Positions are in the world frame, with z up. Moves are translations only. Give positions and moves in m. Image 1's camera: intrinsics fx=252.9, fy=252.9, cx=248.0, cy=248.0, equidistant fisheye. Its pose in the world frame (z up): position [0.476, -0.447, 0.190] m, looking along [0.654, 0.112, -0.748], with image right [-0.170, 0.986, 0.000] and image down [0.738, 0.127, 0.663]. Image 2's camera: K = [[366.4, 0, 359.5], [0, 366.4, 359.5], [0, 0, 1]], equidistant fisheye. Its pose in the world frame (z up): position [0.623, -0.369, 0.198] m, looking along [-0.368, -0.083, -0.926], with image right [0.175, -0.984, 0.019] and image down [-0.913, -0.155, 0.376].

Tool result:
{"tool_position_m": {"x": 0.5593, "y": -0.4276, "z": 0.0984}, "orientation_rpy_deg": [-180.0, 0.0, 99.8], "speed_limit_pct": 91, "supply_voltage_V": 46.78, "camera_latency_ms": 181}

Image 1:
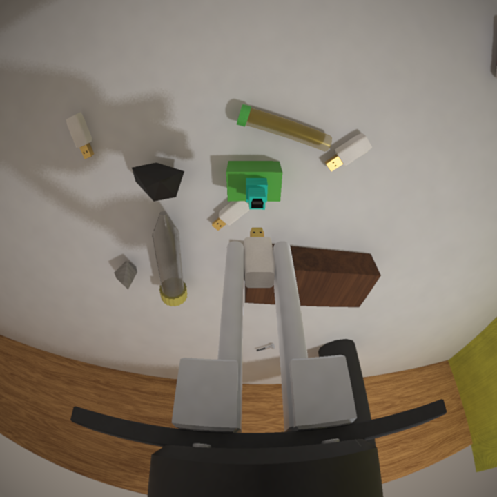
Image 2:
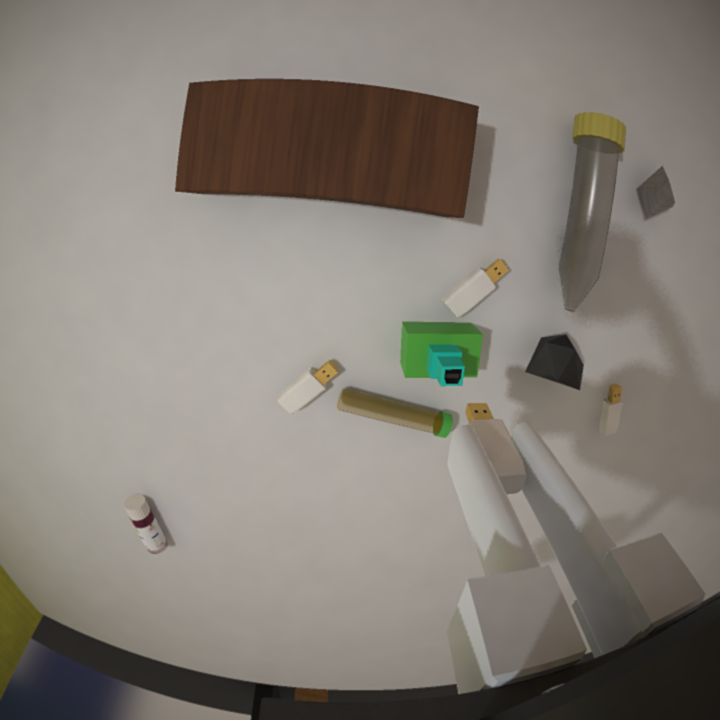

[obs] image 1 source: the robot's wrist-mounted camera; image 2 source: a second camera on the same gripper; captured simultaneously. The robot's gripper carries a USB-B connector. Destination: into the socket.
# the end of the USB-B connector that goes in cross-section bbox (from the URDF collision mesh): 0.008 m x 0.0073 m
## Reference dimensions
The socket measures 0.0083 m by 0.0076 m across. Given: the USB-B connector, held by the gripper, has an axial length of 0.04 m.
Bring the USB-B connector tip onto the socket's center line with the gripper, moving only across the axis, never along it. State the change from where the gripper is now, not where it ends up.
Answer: {"x": -0.0002, "y": 0.0011, "z": 0.0000}

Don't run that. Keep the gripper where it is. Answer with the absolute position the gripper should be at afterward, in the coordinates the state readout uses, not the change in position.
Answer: {"x": 0.5593, "y": -0.4276, "z": 0.0984}
